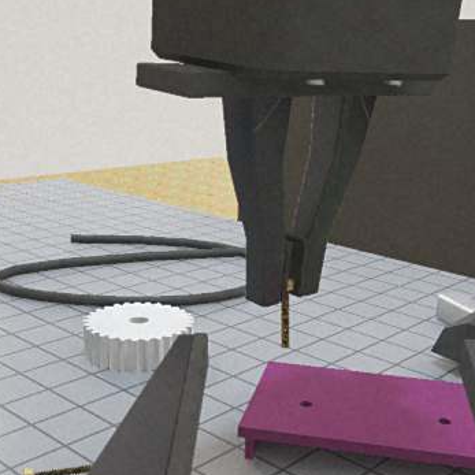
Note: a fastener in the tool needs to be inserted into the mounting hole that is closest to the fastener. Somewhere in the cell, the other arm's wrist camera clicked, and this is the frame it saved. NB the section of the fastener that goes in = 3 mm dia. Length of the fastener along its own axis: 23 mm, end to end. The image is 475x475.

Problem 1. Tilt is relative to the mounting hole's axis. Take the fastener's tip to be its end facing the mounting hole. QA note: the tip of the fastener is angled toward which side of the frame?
Right

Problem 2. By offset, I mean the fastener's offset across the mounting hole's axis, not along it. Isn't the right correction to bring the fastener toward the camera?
No

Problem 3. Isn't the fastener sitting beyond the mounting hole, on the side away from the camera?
No

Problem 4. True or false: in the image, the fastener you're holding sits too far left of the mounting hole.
True
